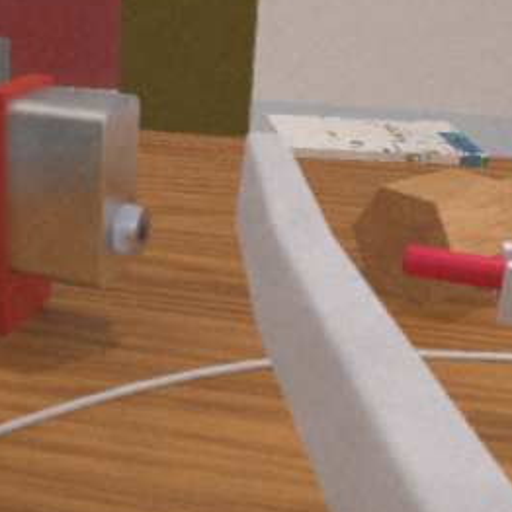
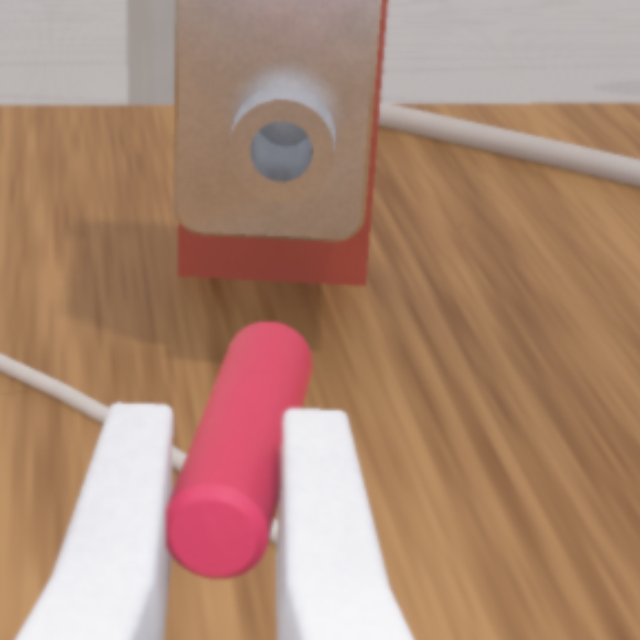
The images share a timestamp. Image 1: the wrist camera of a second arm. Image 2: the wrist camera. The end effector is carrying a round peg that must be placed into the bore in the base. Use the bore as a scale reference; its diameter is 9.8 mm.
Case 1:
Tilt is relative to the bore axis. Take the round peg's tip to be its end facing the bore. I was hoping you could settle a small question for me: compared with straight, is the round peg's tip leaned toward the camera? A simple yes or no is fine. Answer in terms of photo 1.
No
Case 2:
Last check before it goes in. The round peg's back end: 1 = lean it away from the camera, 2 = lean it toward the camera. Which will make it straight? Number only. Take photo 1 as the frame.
1
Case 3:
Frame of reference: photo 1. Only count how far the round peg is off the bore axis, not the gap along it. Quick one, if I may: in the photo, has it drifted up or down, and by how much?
Up, 4.6 mm
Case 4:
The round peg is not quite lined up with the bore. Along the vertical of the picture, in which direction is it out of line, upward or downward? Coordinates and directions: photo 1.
Upward
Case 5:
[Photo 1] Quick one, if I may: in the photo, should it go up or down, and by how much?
Down, 4.6 mm
